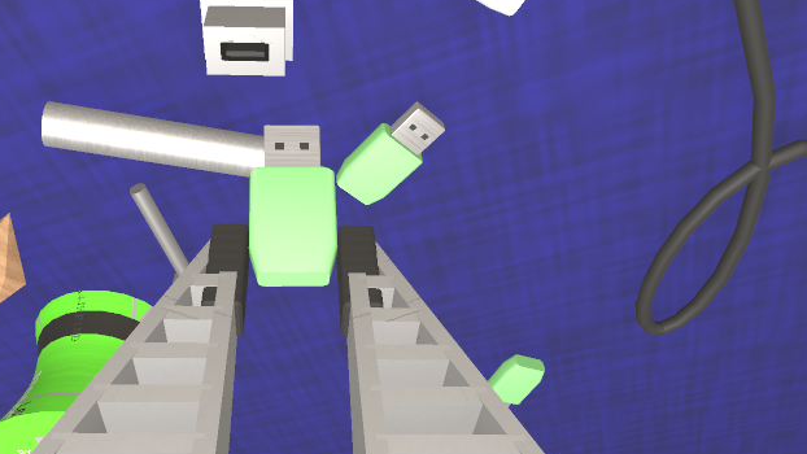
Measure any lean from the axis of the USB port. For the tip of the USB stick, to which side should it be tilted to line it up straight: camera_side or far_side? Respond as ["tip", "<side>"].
["tip", "far_side"]
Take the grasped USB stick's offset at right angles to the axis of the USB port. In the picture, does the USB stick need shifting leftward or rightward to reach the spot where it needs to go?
It needs shifting leftward.
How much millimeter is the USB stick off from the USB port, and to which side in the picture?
12.3 mm to the right
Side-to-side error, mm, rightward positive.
12.3 mm
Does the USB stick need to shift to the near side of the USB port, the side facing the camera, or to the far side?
near
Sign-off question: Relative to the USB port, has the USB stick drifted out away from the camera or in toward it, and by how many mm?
Out away from the camera, 0.9 mm
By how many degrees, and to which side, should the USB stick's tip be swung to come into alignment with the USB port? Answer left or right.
3 degrees, right
